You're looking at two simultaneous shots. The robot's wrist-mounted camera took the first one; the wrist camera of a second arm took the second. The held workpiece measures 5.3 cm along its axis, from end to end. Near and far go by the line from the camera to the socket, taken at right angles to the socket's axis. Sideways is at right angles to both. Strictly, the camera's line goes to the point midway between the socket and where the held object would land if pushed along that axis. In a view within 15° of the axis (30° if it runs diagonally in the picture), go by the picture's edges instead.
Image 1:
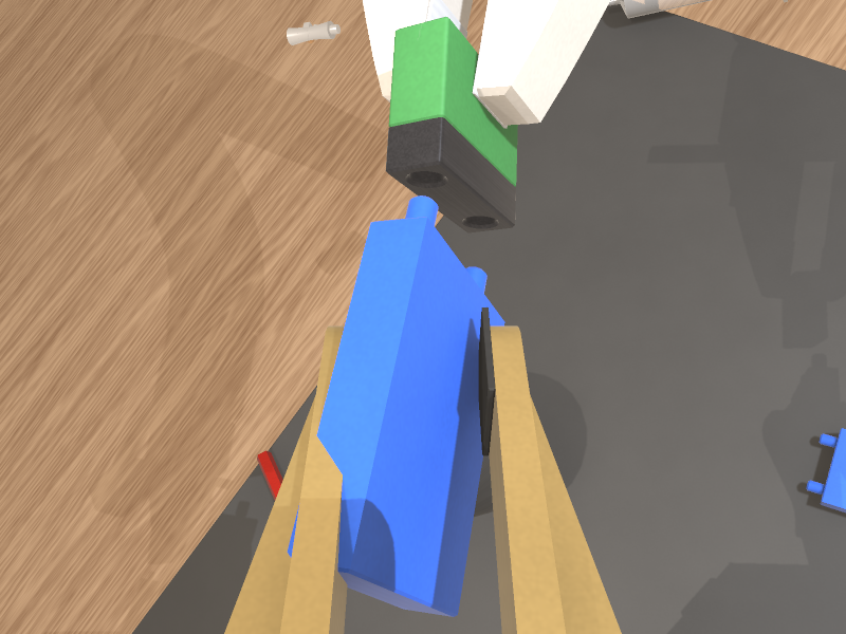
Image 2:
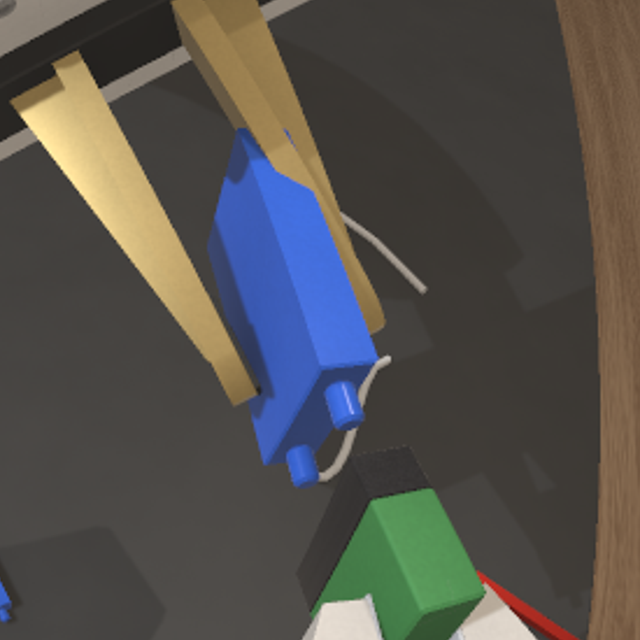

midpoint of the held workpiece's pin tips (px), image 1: (451, 238)
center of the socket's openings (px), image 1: (455, 202)
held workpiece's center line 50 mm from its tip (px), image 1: (384, 571)
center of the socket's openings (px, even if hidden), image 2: (348, 514)
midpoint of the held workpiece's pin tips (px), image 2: (327, 457)
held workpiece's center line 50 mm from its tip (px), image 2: (247, 200)
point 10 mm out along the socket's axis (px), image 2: (325, 461)
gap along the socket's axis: 7.7 mm
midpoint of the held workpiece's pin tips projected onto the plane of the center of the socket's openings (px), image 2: (346, 498)
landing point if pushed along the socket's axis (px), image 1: (453, 192)
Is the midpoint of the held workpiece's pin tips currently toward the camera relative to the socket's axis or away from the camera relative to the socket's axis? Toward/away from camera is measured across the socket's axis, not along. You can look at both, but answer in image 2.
toward
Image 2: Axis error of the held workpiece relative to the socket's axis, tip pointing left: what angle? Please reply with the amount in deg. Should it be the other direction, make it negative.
8
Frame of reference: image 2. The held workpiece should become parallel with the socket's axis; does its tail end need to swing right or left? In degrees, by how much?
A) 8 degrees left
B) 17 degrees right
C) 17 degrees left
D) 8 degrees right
A
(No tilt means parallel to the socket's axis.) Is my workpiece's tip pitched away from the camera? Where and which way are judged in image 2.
Yes.
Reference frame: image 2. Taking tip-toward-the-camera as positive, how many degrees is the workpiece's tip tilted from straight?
-12 degrees
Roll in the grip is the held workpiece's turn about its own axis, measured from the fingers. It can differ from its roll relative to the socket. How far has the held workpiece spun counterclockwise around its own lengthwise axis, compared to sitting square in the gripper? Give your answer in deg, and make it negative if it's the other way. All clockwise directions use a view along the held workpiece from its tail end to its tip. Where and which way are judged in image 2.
25
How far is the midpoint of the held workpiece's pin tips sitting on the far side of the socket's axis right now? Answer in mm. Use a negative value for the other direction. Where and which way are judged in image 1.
-4.5
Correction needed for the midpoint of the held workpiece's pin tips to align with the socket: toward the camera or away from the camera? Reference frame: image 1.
away
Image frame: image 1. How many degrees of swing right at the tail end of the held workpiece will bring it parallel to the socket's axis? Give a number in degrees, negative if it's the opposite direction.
8
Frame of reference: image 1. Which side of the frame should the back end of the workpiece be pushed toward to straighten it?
Right
